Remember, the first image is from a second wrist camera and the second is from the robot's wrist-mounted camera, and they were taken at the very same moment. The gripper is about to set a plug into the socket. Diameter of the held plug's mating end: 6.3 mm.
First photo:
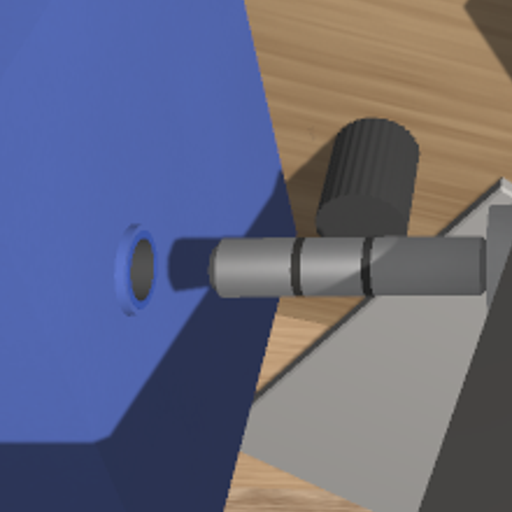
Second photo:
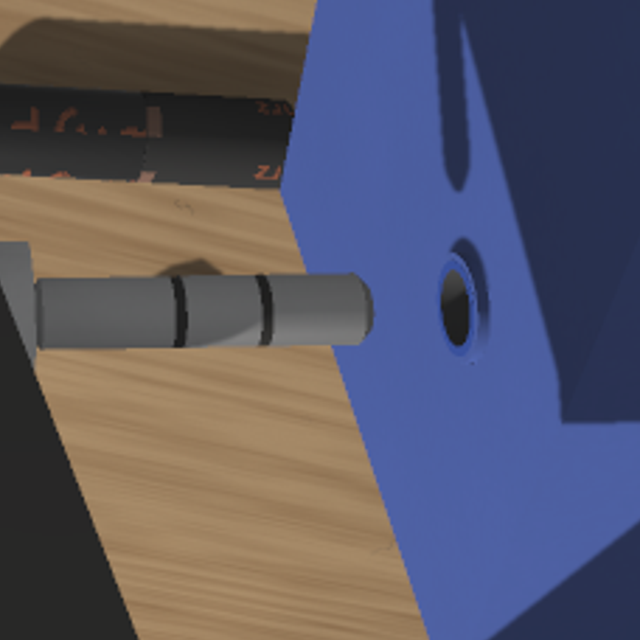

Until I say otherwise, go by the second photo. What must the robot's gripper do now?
It's lined up and straight, so push it straight in.
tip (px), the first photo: (215, 267)
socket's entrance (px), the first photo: (142, 269)
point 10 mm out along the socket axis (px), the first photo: (233, 268)
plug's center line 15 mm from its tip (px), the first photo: (352, 266)
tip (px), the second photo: (365, 308)
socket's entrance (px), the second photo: (455, 308)
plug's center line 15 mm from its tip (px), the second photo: (197, 311)
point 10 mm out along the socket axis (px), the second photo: (343, 310)
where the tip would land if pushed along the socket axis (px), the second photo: (455, 306)
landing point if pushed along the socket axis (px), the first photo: (142, 268)
